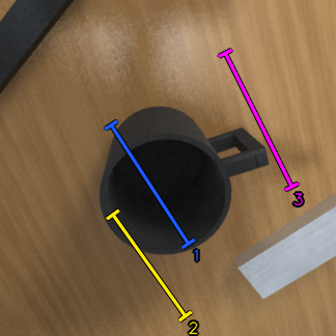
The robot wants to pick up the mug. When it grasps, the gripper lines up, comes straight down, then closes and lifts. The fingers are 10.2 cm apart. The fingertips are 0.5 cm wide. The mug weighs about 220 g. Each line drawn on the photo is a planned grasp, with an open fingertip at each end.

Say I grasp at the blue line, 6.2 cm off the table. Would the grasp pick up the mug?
Yes
